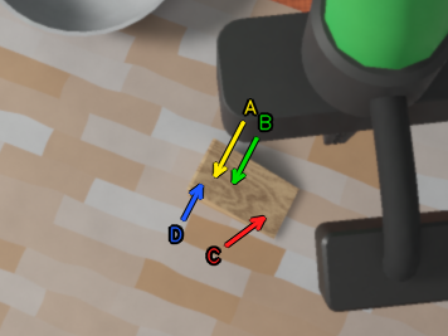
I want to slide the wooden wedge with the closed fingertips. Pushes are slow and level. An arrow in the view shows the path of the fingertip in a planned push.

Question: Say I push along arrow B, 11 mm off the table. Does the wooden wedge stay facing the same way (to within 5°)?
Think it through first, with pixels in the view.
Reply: The push goes from (256, 138) to (234, 181).
In the view, it goes mostly down.
The center of mass is at (232, 184).
The push's line passes through the center of mass.
Pushing down, through the center of mass, slides it with almost no turn.
Answer: Yes
